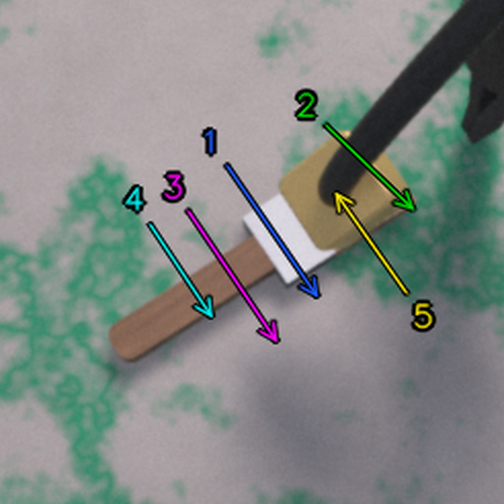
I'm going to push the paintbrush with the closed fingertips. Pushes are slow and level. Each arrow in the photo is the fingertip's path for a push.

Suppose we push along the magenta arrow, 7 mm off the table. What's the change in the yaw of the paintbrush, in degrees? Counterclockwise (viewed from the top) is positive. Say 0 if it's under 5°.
39
